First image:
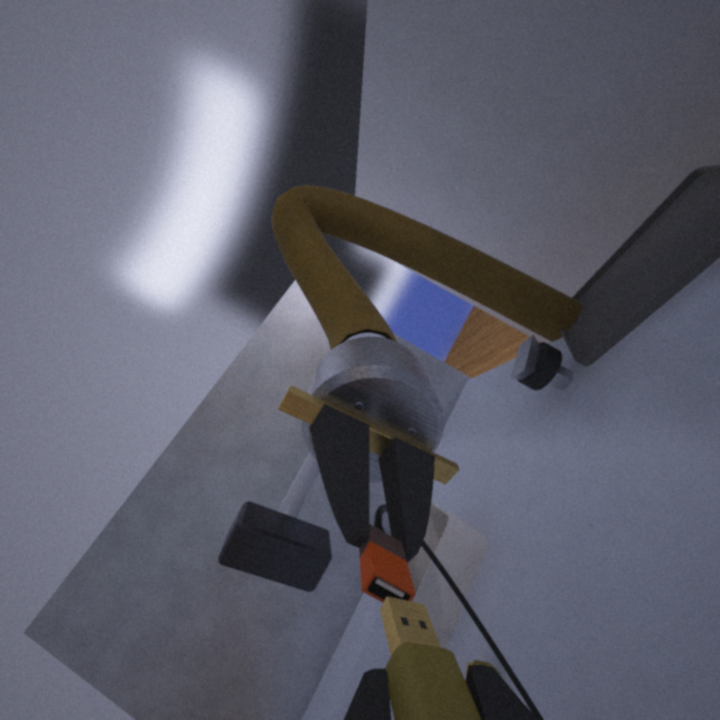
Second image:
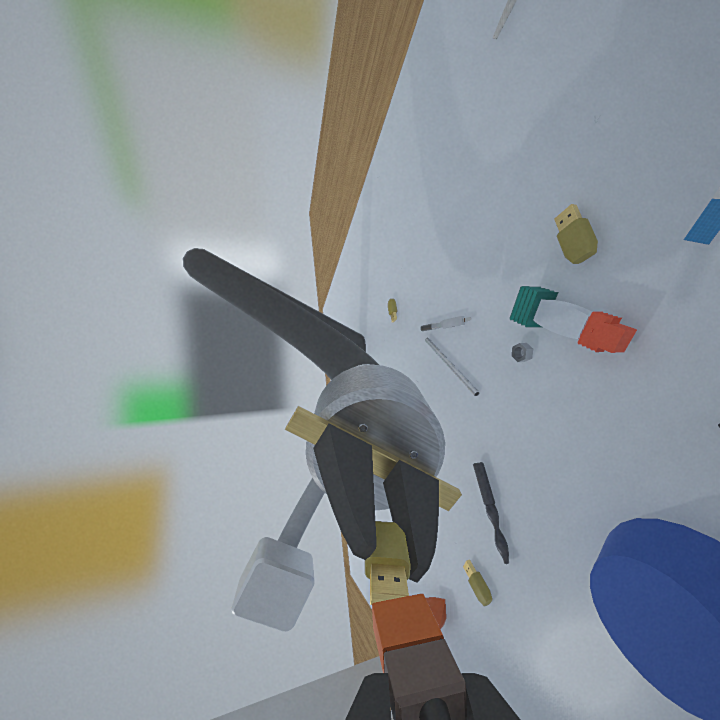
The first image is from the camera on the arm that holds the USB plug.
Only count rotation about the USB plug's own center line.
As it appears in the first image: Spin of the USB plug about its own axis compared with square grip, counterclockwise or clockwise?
Clockwise
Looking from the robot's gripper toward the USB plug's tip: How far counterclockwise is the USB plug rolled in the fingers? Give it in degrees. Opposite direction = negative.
-26.7
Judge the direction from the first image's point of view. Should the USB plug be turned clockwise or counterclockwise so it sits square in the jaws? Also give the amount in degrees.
Counterclockwise, 26.7°
